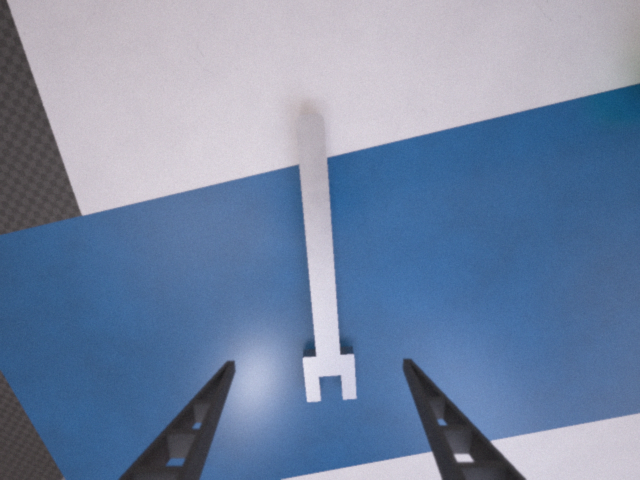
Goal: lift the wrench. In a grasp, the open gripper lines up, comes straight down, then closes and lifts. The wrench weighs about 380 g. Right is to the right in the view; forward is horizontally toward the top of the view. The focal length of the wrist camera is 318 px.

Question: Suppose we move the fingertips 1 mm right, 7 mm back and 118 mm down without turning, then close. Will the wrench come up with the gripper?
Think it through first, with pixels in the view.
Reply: Open fingertips: (276, 269) and (361, 268)
Their height above the table: 6 mm
Way in: clear.
The fingers overlap it by 5 mm from their tips.
Width at the pads: 18 mm
Once gripped, the pads press on it head-on.
Weight: about 380 g
Center of mass: (322, 285), 14 mm horizontally from the middle of where it's gripped
The pads can hold that.
Answer: Yes.

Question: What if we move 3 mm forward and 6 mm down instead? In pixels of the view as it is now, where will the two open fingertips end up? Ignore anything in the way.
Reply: (238, 349) and (399, 347)

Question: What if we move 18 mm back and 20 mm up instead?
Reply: (223, 452) and (415, 449)

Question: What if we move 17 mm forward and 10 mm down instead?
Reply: (238, 312) and (399, 310)

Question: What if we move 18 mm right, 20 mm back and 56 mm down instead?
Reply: (296, 330) and (407, 329)

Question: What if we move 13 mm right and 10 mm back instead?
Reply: (271, 387) and (434, 385)

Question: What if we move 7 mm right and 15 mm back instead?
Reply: (256, 399) and (418, 397)
